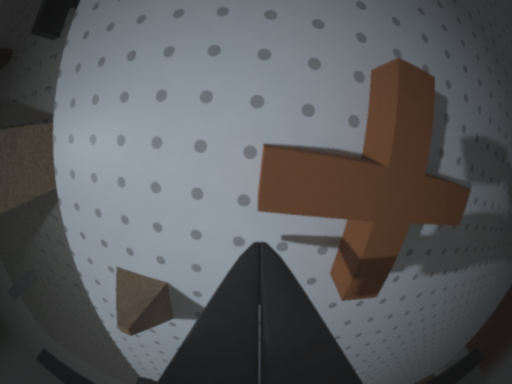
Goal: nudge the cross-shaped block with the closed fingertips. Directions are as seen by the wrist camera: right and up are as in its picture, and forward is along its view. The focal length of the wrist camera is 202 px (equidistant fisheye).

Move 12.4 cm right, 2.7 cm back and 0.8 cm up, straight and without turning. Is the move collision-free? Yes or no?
No

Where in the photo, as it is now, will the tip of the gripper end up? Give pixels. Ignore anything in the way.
(446, 226)
